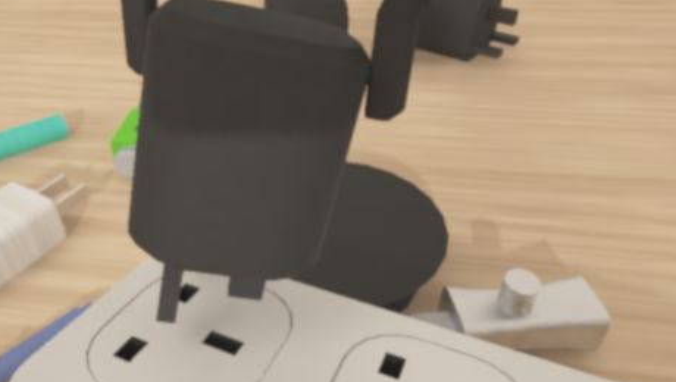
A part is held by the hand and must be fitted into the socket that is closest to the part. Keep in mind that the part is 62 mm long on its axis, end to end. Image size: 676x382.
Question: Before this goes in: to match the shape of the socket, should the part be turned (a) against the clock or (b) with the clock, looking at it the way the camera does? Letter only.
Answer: b
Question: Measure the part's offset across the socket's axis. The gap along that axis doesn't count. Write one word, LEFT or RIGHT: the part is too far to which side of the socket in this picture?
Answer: RIGHT
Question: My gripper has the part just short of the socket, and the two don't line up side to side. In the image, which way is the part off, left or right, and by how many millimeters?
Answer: Right, 4.5 mm
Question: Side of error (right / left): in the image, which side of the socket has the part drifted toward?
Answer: Right
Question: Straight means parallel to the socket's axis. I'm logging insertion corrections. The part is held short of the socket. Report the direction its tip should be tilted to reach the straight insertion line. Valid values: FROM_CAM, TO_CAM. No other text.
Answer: FROM_CAM
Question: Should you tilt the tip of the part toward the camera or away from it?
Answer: away
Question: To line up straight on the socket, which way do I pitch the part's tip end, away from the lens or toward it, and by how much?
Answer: Away from the lens, 3.1°
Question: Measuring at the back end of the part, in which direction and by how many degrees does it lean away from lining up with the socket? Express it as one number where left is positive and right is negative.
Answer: -10.0°
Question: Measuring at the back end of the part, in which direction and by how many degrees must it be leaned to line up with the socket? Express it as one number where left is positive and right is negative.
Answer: +10.0°
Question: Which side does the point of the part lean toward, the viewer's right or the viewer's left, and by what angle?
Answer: The viewer's left, 10.0°
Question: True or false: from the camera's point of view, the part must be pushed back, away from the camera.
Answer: False
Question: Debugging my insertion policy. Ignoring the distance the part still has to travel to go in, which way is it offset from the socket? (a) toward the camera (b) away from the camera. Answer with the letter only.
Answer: b
